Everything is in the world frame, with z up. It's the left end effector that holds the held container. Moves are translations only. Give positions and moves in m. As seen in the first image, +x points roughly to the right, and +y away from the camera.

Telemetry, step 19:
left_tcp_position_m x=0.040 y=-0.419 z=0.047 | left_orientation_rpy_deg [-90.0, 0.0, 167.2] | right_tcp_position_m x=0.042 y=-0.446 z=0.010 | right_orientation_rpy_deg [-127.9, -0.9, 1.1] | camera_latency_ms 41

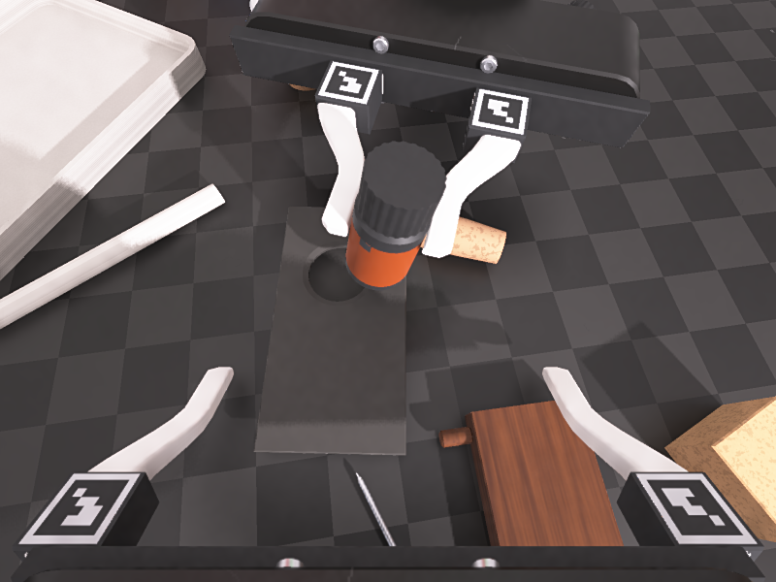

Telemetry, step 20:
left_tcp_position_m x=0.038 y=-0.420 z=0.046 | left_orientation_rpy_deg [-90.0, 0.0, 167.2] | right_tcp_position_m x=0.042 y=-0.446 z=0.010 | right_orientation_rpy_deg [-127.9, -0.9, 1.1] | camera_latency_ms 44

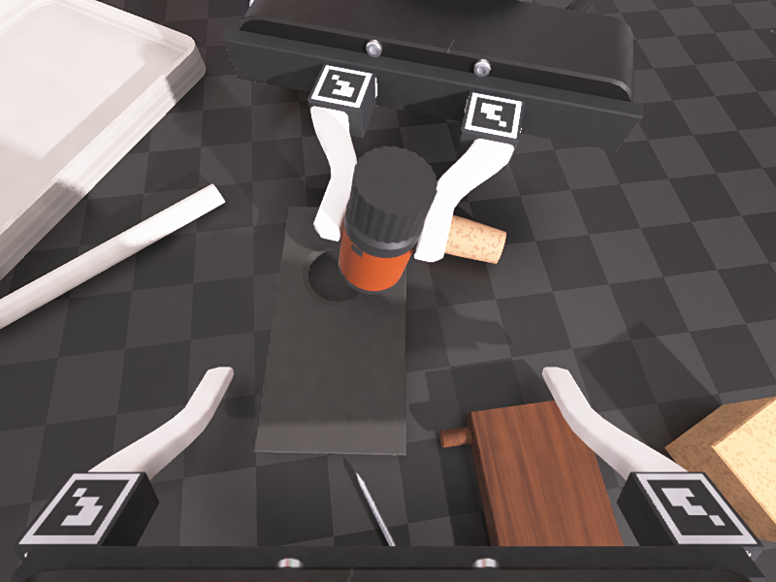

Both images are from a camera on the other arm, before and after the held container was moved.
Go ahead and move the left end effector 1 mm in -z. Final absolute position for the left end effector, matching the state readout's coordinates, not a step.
x=0.038 y=-0.420 z=0.045
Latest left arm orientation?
[-90.0, 0.0, 167.2]
